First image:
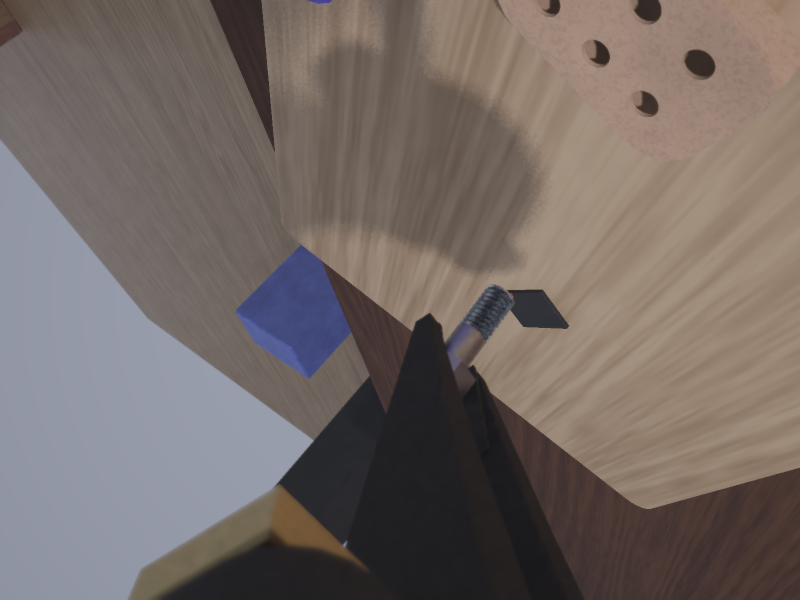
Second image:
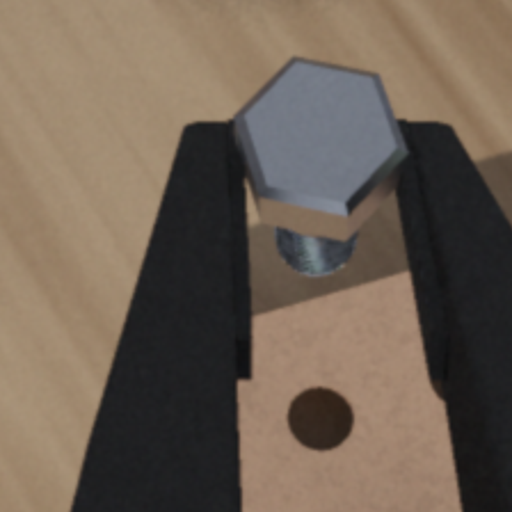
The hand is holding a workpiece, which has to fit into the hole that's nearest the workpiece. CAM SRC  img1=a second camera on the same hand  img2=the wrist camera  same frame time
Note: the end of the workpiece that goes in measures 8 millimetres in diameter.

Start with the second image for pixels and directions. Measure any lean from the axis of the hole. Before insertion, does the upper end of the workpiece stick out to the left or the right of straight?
left
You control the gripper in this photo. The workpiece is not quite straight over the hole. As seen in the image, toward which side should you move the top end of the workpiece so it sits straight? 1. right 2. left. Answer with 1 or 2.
1
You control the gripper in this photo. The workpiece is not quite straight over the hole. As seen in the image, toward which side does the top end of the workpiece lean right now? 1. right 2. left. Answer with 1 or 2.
2
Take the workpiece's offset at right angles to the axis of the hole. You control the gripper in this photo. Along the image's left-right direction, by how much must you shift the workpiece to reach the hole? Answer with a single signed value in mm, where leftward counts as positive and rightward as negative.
-4.0 mm
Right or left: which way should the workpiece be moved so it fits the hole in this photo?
right
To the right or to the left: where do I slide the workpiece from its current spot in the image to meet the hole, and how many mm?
To the right, 4.0 mm
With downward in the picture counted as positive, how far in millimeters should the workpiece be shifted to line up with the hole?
+2.0 mm
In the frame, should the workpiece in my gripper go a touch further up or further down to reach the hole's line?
down
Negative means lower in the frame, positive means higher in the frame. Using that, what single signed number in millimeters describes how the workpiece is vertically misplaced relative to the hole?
+2.0 mm
